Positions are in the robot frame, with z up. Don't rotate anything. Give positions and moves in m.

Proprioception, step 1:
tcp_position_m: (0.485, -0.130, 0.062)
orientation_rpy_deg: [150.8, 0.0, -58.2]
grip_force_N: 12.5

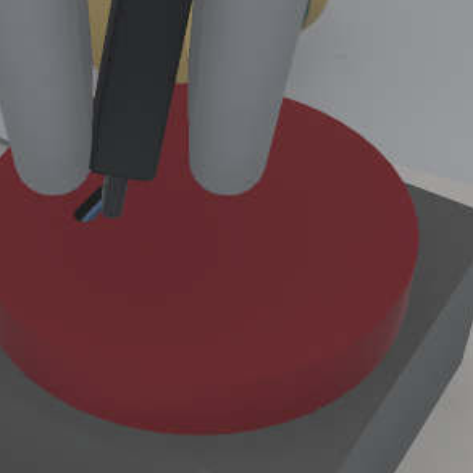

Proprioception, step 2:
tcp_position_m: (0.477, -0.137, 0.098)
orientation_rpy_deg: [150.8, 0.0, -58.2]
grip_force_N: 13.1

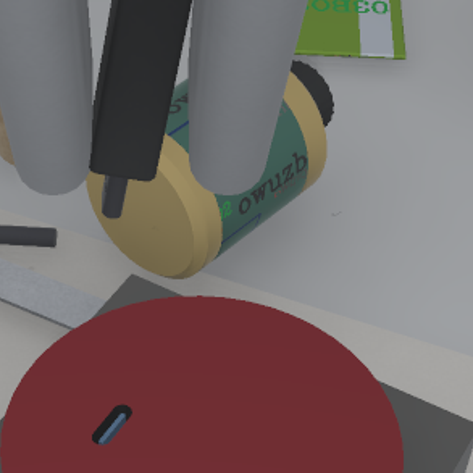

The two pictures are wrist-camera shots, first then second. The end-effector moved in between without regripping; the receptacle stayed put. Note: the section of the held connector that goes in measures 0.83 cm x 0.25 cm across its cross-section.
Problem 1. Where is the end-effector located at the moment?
(0.477, -0.137, 0.098)

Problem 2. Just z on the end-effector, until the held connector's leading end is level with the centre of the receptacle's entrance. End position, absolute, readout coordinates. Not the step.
(0.477, -0.137, 0.053)

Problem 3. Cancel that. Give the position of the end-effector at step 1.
(0.485, -0.130, 0.062)
